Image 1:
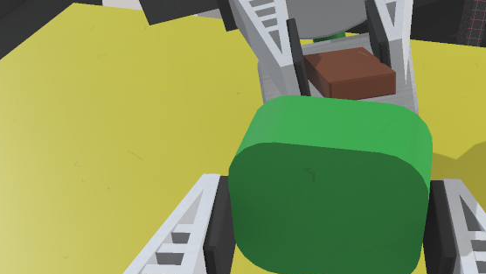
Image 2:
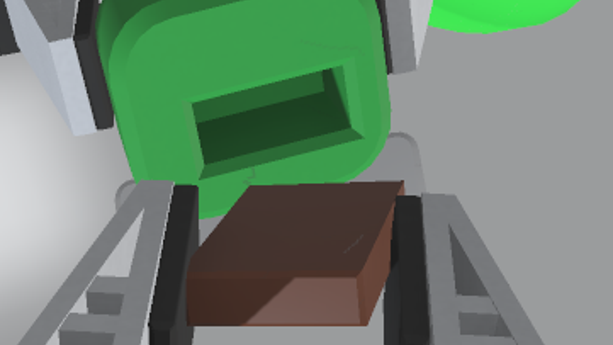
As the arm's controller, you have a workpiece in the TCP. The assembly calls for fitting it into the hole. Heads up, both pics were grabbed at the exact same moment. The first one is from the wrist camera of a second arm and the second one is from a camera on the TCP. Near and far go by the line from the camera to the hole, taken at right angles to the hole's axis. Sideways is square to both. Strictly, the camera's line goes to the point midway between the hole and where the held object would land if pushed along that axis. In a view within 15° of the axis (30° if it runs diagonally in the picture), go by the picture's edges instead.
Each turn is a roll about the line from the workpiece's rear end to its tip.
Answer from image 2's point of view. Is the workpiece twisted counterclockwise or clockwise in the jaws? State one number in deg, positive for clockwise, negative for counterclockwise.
-9
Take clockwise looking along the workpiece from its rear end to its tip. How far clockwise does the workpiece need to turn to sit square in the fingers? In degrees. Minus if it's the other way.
9
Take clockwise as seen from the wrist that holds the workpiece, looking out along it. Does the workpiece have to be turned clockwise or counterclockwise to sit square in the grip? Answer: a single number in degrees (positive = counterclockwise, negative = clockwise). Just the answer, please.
-9
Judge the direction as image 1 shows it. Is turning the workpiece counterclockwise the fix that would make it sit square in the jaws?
Yes
